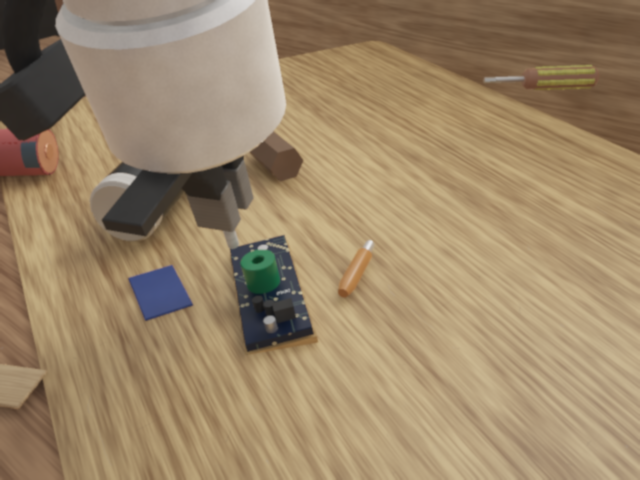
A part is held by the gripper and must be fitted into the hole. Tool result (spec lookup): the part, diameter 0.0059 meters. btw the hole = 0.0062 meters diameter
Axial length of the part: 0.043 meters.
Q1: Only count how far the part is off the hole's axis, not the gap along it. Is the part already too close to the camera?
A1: No

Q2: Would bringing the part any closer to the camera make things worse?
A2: No

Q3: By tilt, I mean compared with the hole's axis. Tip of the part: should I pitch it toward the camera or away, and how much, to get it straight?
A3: Toward, 9°

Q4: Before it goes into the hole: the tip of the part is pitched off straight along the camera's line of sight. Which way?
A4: Away from the lens

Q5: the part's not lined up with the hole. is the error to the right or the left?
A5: to the left
